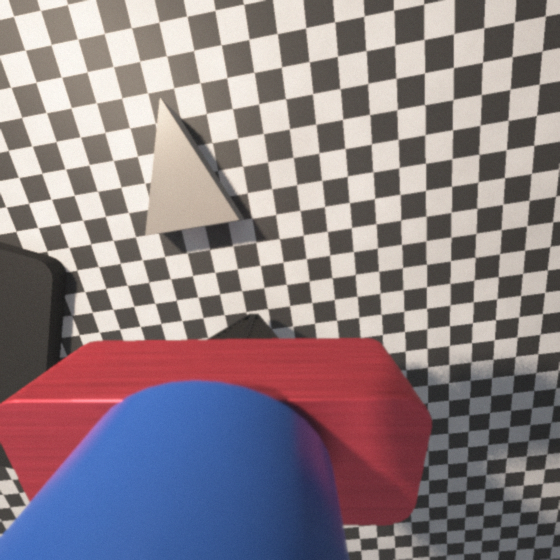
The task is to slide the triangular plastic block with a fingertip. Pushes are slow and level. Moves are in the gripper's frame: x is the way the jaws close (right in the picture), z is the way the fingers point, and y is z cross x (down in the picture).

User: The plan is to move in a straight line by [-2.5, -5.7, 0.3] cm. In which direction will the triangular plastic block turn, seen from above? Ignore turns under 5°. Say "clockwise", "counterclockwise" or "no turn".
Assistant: no turn

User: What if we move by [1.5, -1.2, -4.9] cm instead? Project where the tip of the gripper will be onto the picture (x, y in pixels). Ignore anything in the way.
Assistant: [278, 346]

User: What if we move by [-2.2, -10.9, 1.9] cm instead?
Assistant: [204, 109]

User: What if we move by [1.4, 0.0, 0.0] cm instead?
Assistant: [278, 317]

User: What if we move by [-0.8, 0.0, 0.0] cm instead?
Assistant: [240, 317]

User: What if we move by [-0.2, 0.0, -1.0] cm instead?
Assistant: [248, 326]
